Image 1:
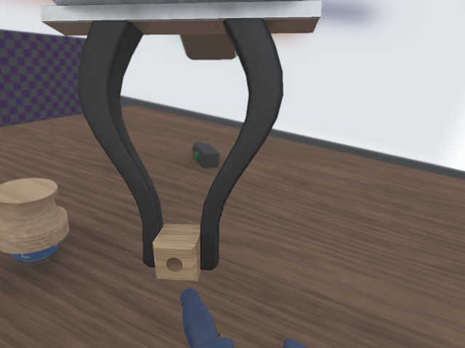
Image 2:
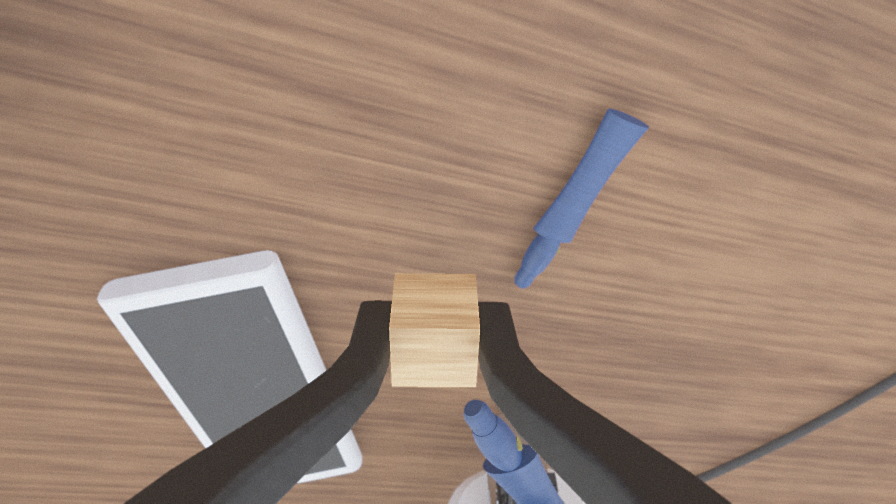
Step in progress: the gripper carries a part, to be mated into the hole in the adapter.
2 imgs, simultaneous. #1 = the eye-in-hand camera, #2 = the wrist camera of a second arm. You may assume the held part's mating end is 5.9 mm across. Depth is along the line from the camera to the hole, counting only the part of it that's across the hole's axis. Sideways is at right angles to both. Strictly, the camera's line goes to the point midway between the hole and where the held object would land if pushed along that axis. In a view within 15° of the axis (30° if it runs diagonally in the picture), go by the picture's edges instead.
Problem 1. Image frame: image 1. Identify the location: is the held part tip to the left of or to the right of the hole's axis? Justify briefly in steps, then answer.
Tip at (188, 293), hole at (174, 264)
Gap along the axis ≈ 14.3 mm
Pushed straight in, it lands at (197, 266)
Its miss has a component of 22.0 px right
Scale that way ≈ 2.76 px/mm
Offset = 22.0 / 2.76 = 8.0 mm
Final answer: right
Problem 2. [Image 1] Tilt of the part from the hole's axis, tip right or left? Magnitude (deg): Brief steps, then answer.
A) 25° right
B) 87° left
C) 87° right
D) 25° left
Tip at (188, 293)
10 mm back along its center line: (196, 317)
If it were straight, that would be at (179, 318)
The difference has a component of 15.1 px right
At about 3.5 px/mm, that's 15.1 / 3.5 = 4.3 mm
Its back end leans asin(4.3 / 10) = 25° that way, so its tip points left
Final answer: D
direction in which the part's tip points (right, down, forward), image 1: [-0.37, -0.35, 0.86]
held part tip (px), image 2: (472, 407)
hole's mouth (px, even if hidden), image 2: (433, 360)
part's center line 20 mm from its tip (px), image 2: (507, 455)
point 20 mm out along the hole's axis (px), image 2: (433, 425)
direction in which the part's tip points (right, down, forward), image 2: [-0.43, -0.72, -0.55]
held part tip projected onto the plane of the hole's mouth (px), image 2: (476, 360)
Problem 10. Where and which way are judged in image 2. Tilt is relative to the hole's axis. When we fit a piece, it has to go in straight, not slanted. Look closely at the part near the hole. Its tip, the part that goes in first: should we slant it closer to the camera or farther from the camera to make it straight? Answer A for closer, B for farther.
B
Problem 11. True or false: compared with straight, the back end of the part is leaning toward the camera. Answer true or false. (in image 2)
false
